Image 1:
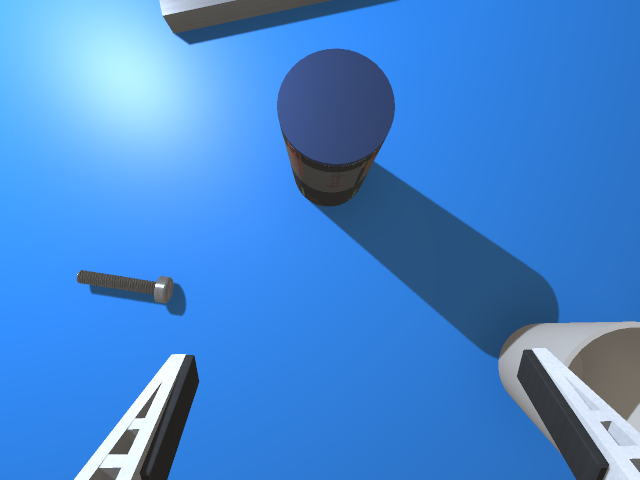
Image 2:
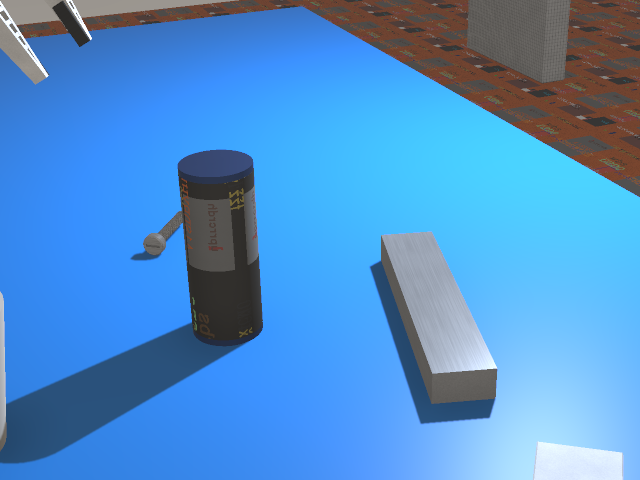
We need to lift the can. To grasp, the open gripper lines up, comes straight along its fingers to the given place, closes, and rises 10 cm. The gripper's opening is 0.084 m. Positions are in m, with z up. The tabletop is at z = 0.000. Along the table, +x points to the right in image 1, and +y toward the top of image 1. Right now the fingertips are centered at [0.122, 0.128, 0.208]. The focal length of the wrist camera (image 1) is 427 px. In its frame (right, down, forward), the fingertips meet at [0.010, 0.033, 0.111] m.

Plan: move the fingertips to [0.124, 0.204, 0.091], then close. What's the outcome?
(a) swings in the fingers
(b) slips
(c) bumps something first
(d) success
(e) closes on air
b

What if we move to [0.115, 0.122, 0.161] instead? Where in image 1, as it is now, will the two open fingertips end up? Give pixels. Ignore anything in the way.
[215, 352] and [442, 349]

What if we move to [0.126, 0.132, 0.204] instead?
[218, 349] and [529, 343]
